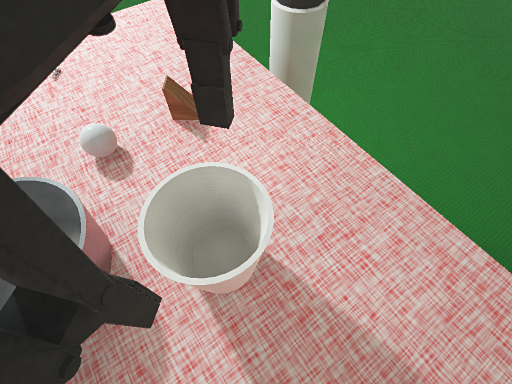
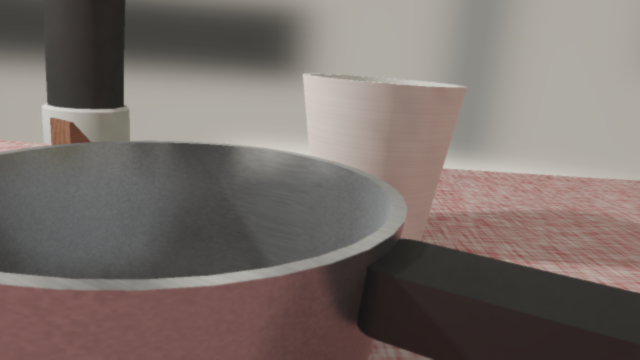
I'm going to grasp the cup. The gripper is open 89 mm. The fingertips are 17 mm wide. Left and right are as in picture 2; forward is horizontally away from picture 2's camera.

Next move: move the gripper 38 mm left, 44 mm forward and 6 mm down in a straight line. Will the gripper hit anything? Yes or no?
No
